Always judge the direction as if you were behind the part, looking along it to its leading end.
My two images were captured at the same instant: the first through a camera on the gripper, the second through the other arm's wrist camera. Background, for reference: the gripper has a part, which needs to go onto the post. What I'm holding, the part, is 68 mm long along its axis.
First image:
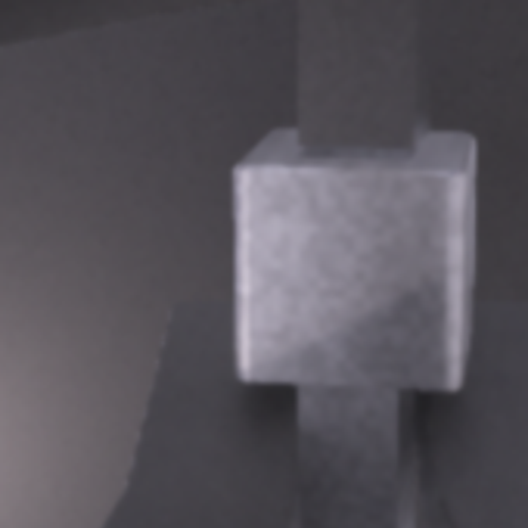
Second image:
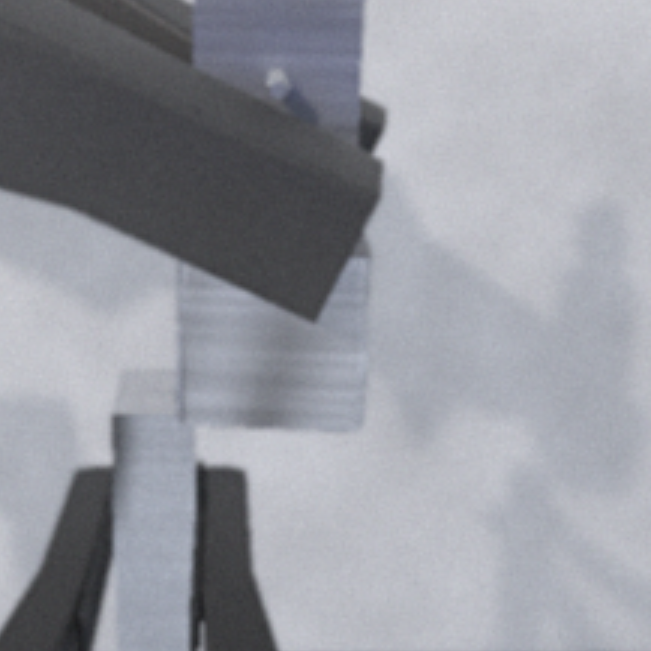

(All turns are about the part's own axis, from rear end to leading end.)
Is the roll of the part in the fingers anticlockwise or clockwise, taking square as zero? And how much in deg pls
anticlockwise, 10°
